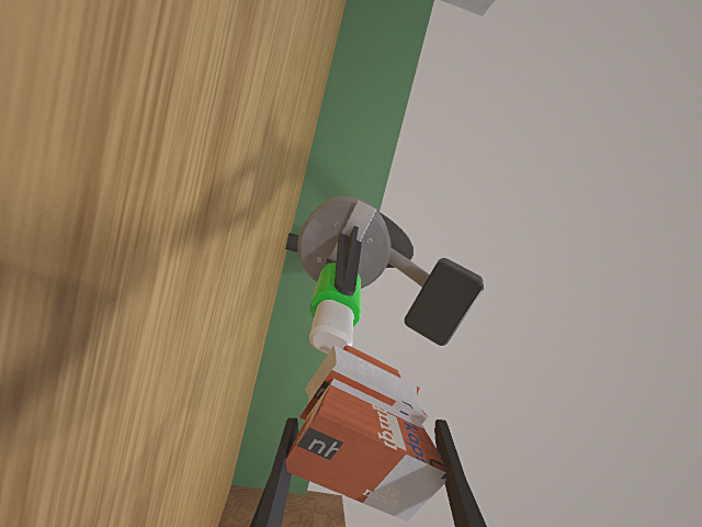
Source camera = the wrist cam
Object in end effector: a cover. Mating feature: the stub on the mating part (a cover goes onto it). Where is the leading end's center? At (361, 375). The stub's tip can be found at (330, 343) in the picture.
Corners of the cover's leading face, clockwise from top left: (346, 343), (401, 371), (375, 403), (322, 378)
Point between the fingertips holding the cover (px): (365, 424)
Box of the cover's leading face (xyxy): [322, 343, 401, 403]
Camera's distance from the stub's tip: 14.1 cm
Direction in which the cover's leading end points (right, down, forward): [0.02, -0.35, 0.94]
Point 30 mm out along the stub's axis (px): (322, 393)
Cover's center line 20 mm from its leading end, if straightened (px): (361, 413)
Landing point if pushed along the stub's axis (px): (361, 358)
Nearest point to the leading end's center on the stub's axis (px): (327, 359)
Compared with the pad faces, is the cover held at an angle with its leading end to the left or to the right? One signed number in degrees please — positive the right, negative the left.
-2
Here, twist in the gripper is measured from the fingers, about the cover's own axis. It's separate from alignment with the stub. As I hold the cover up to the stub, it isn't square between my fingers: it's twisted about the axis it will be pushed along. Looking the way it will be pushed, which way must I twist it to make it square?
Counterclockwise
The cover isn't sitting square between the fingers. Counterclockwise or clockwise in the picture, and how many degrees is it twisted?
Clockwise, 32°
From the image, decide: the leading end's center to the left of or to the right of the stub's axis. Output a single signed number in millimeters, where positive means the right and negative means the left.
14.3
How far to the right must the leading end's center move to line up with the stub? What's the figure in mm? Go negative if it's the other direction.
-14.3
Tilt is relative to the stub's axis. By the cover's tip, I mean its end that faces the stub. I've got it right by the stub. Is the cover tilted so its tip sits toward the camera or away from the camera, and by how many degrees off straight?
Tip away from the camera, 2°
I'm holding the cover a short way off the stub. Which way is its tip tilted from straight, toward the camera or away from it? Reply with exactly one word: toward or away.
away
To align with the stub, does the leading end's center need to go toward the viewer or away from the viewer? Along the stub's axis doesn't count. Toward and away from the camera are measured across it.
Toward
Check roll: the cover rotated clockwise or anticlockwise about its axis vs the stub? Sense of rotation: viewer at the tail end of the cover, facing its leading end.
Clockwise
